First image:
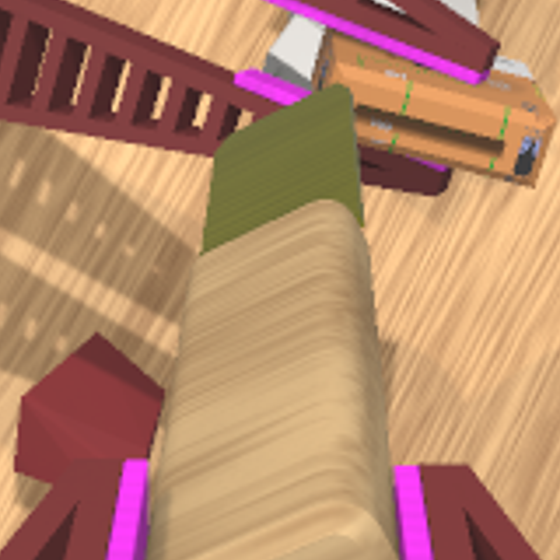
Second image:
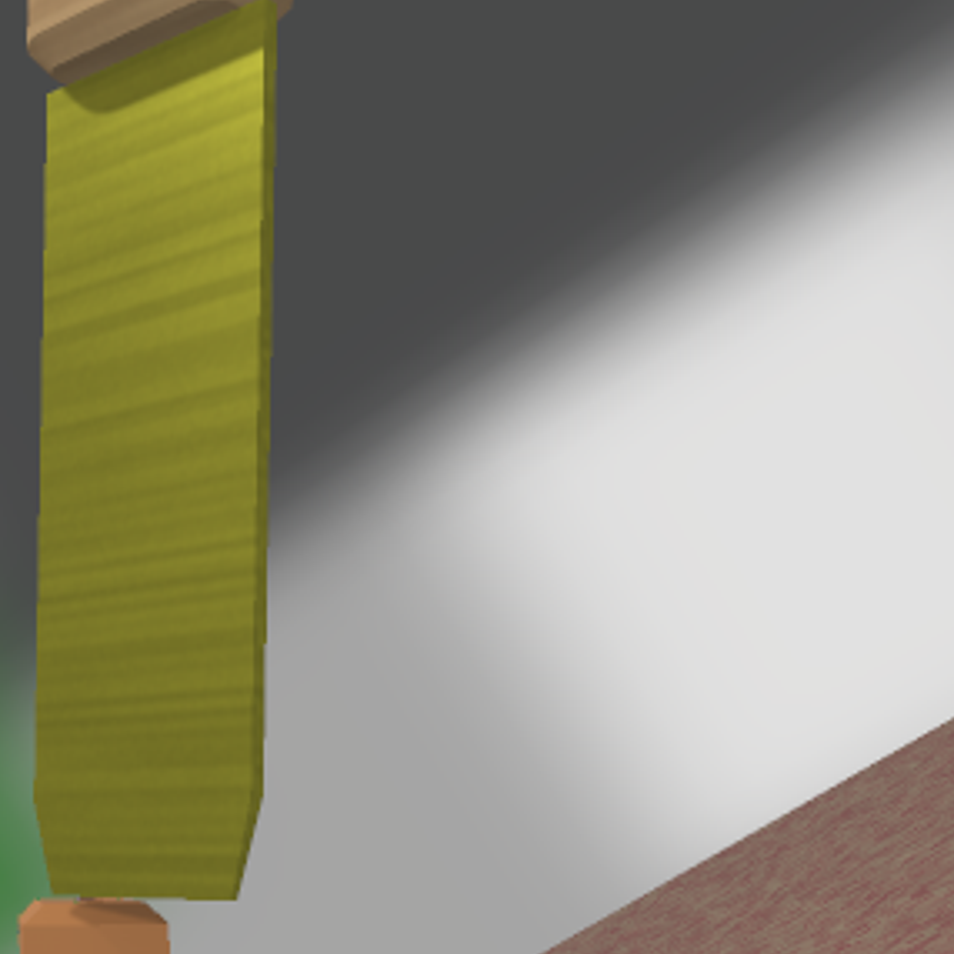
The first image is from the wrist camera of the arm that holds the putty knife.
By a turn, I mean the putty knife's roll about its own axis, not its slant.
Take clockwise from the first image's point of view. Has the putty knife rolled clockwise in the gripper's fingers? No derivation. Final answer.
No
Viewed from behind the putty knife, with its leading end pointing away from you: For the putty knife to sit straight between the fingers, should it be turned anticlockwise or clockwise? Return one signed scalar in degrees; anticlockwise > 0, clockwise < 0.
-27.9
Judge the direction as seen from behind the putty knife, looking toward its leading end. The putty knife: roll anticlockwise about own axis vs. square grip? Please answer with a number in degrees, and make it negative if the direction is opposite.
27.9
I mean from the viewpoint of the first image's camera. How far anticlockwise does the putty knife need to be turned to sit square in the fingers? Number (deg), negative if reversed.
-27.9
